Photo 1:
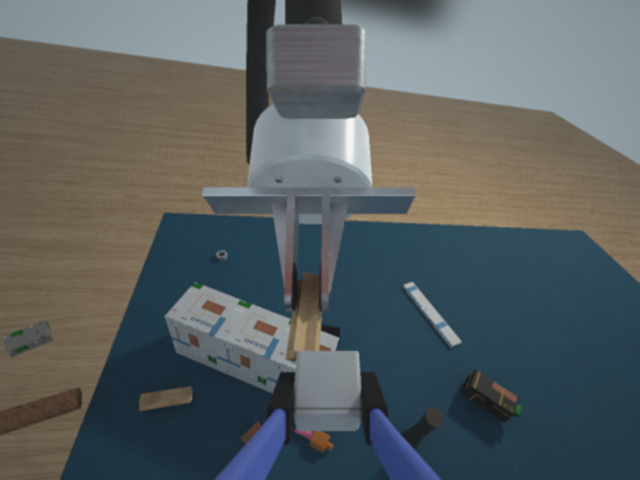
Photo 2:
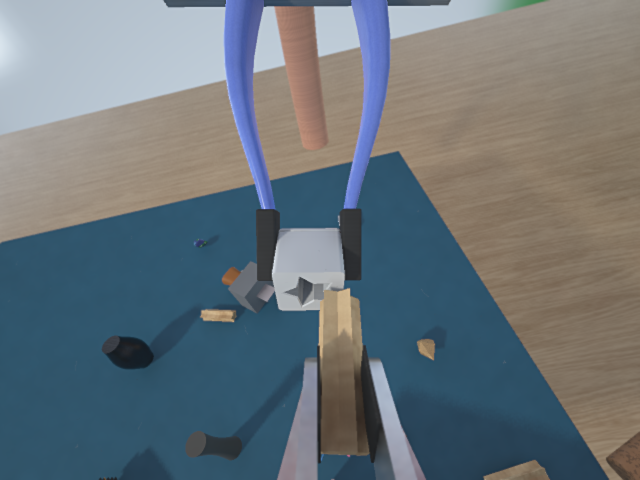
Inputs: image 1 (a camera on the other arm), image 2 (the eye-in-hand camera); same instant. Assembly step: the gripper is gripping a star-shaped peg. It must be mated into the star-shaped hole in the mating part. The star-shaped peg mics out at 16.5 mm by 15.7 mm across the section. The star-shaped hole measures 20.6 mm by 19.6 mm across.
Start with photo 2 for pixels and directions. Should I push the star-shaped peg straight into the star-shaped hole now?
Not yet. Tilt the star-shaped peg's rear end 2° to the right and 6° nearer to the camera, pivoting on its tip. Roll it 27° clockwise, as seen from its rear end. Move the star-shaped peg 12.2 mm to the left and 0.9 mm nearer to the camera. Then slide it straight in.

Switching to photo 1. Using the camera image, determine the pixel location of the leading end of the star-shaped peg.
[302, 359]

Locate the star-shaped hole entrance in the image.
[327, 362]

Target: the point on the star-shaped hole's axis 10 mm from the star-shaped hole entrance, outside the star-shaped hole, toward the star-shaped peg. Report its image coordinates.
[327, 342]

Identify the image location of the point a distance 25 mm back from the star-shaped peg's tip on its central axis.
[307, 316]

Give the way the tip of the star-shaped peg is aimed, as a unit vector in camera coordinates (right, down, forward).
[-0.04, 0.66, -0.75]

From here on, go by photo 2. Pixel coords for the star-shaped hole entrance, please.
[309, 292]

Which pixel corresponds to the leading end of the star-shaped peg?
[338, 296]

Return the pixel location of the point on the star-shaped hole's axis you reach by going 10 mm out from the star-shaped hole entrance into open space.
[308, 314]

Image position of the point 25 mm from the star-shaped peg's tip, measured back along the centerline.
[339, 359]

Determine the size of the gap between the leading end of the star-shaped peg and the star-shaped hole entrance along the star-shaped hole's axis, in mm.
1.4

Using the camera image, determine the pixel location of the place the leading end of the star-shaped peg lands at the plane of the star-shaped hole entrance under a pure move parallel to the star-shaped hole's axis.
[338, 293]

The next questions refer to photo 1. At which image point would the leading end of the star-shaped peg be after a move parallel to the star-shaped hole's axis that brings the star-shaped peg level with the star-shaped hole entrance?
[302, 362]

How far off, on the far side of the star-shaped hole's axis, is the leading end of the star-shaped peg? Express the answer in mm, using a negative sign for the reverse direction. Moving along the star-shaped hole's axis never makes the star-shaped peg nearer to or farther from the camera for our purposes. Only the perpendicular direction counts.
1.1

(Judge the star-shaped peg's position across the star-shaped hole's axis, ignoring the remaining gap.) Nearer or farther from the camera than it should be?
farther

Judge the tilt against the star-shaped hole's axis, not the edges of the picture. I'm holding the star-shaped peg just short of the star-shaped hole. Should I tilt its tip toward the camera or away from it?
Away from the camera.

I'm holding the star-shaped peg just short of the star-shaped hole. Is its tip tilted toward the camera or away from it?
Toward the camera.

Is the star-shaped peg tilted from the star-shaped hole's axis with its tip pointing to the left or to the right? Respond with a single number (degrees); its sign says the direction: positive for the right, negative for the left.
-2
